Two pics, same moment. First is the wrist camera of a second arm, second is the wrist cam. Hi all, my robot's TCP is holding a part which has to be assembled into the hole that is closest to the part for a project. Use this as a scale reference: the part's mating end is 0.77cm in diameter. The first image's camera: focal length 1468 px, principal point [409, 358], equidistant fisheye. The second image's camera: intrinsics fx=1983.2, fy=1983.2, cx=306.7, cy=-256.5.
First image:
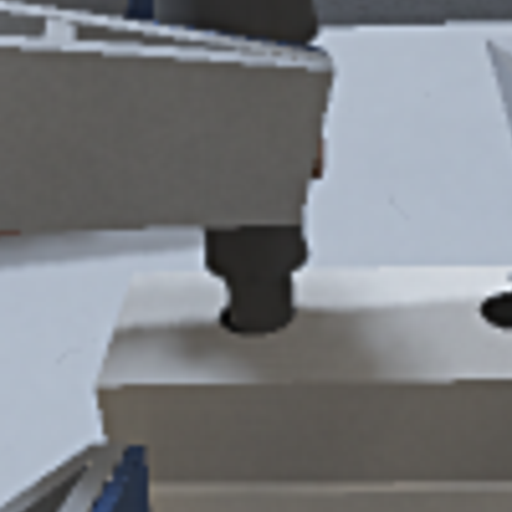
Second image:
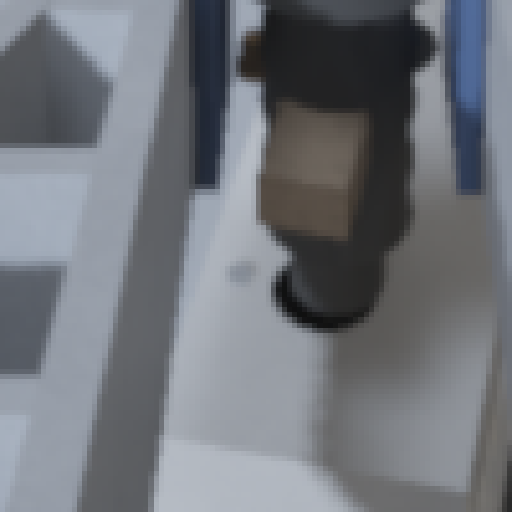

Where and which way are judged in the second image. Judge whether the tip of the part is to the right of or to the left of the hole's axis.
Right
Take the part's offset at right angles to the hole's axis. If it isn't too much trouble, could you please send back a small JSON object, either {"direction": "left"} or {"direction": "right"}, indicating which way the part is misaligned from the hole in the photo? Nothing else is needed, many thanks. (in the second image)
{"direction": "right"}
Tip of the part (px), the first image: [263, 317]
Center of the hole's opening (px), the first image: [255, 314]
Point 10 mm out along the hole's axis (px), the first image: [247, 239]
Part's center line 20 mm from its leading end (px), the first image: [247, 161]
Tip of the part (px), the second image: [338, 280]
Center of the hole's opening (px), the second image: [325, 290]
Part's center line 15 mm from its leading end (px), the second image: [338, 144]
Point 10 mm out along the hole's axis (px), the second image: [325, 200]
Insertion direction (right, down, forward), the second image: [0.01, 0.84, 0.54]
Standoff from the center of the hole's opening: 0.2 mm
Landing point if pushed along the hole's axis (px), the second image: [338, 282]
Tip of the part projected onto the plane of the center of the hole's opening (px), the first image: [263, 318]
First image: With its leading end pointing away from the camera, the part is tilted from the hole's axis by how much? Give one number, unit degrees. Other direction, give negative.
0
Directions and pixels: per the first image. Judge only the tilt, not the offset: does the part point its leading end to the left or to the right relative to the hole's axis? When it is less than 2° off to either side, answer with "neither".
neither
